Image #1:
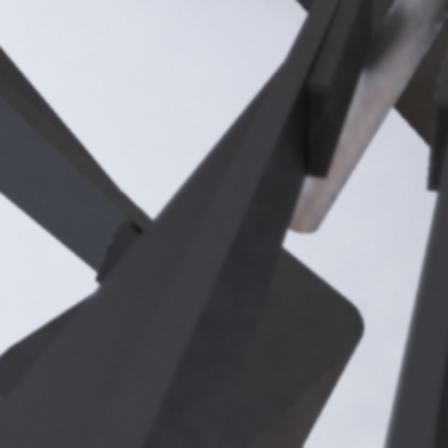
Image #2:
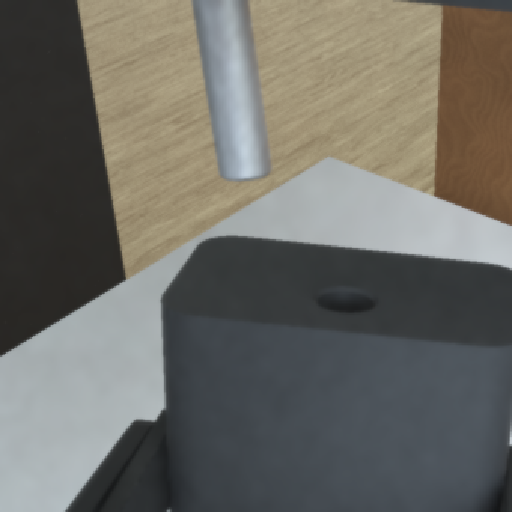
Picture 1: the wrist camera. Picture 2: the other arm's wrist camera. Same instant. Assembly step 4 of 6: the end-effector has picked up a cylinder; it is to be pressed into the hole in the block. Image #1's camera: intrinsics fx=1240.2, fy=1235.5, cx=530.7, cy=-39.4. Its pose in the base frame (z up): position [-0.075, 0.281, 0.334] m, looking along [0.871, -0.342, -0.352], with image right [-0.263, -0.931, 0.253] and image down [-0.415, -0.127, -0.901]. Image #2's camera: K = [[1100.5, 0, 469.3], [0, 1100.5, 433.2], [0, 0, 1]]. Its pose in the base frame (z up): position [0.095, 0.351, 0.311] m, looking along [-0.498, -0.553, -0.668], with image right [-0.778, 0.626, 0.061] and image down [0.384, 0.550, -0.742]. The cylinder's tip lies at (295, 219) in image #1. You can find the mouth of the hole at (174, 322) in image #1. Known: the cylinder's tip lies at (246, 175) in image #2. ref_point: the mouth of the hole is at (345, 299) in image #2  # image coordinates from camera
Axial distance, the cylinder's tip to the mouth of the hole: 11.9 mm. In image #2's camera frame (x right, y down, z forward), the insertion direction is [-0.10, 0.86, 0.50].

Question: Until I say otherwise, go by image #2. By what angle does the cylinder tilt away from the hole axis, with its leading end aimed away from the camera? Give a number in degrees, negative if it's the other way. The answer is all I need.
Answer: -3
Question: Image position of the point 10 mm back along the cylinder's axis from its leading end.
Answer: (232, 80)
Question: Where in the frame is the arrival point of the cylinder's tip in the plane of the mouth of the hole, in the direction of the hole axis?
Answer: (246, 276)
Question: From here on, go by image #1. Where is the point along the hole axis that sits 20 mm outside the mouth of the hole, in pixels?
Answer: (229, 194)
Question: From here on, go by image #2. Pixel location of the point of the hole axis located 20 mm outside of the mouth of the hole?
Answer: (354, 119)
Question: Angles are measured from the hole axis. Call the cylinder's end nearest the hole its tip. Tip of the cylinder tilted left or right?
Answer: Right
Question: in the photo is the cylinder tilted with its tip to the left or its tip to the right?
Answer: right
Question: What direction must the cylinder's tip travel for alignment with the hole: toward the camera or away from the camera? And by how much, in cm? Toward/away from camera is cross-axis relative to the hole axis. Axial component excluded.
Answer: toward, 0.5 cm
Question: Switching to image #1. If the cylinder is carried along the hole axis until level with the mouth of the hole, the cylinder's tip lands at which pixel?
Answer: (262, 289)
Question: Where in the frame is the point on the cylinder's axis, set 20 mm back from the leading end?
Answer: (376, 84)
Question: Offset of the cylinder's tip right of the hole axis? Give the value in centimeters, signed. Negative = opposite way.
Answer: 0.8
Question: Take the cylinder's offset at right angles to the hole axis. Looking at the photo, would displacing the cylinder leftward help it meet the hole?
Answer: Yes
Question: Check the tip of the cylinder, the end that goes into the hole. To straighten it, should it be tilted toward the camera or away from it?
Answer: Away from it
